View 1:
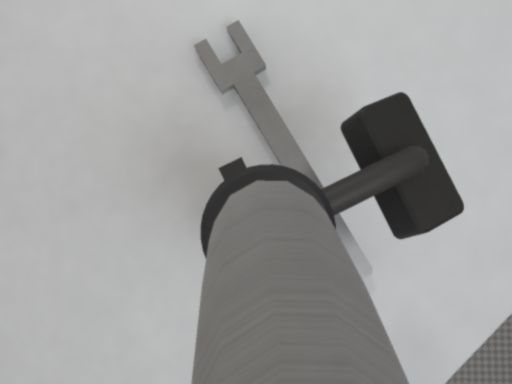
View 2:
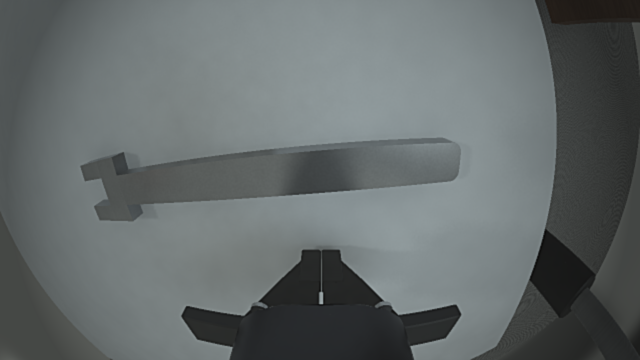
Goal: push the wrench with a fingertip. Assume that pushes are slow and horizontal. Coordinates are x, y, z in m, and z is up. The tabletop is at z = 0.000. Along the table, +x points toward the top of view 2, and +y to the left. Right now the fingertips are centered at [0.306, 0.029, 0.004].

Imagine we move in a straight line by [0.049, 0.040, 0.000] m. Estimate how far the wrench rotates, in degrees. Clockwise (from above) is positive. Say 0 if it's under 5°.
-10
